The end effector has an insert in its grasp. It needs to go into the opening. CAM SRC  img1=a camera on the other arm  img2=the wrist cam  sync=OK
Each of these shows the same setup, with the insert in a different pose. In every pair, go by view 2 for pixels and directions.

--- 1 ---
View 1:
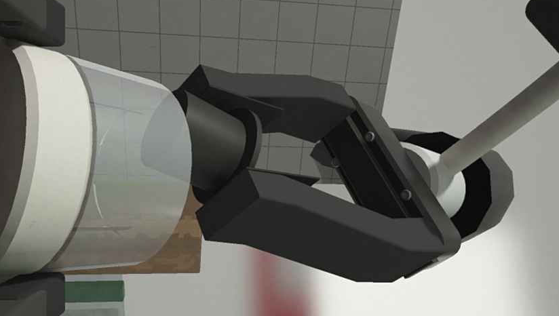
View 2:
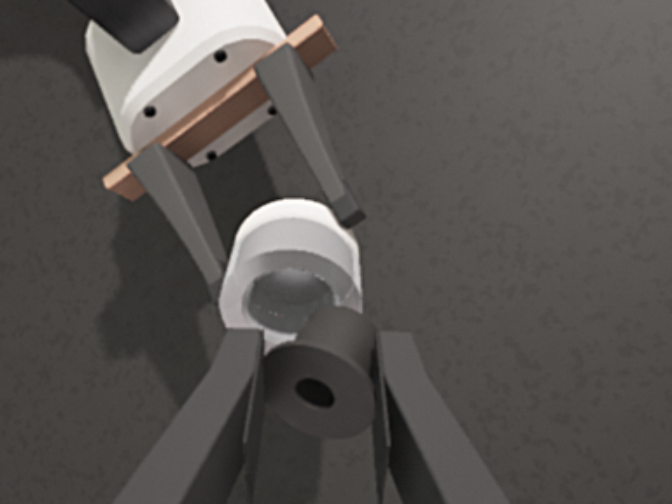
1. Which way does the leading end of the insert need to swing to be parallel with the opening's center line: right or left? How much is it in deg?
Left, 19°
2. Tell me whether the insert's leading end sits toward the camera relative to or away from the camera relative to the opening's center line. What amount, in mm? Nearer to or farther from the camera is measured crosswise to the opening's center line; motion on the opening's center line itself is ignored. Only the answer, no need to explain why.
Toward, 1.3 mm
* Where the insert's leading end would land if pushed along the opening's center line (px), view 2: [341, 307]
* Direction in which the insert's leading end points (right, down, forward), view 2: [0.33, -0.52, 0.79]
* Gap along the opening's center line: 14.7 mm

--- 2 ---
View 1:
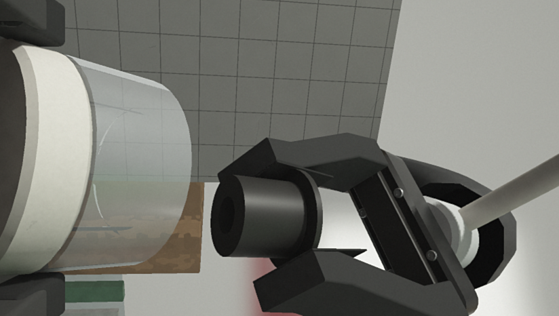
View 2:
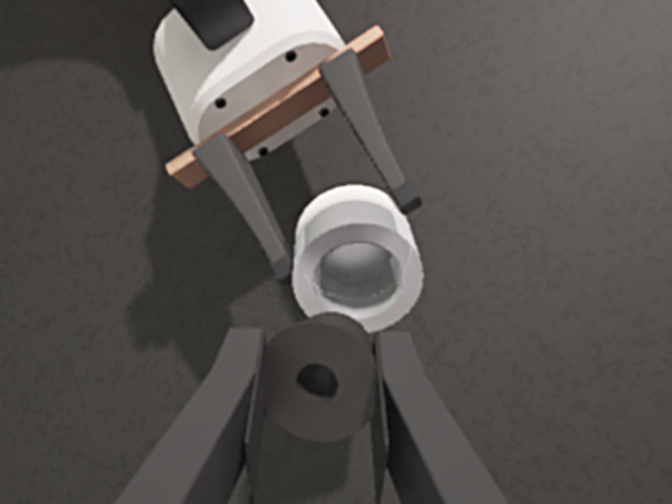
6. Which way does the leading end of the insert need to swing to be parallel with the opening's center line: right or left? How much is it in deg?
Left, 10°
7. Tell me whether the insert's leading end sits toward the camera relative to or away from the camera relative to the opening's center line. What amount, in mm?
Away, 2.8 mm
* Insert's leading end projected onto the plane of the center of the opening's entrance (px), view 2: [330, 290]
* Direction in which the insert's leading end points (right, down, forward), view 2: [0.18, -0.22, 0.96]
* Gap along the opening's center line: 32.8 mm

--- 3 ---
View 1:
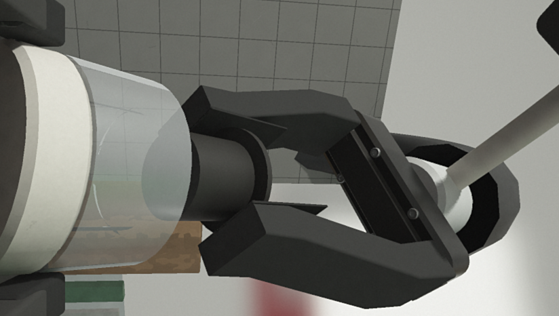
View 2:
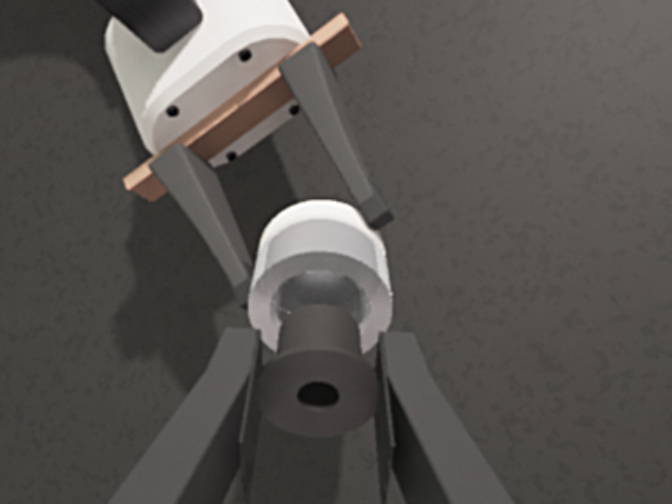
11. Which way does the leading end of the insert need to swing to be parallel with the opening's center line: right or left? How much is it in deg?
0°
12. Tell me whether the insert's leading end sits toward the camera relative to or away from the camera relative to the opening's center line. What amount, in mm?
0.0 mm
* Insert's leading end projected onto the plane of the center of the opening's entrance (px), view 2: [320, 311]
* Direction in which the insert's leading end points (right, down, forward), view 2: [0.00, -0.56, 0.83]
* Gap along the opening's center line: 11.7 mm

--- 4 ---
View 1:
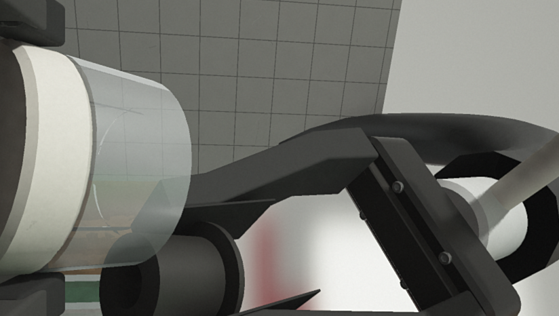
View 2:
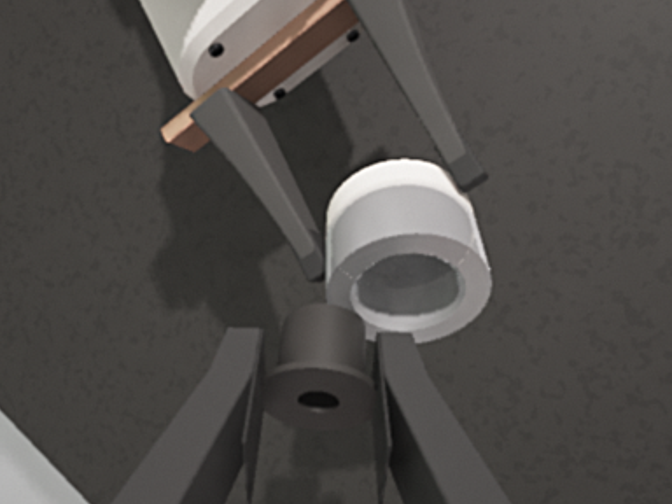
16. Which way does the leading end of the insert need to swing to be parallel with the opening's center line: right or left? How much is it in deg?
Left, 4°
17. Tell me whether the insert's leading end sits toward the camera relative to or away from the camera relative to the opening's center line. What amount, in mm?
Away, 12.2 mm
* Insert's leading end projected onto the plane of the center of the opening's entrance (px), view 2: [324, 326]
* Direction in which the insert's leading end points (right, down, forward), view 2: [0.06, -0.73, 0.68]
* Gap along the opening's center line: 1.2 mm
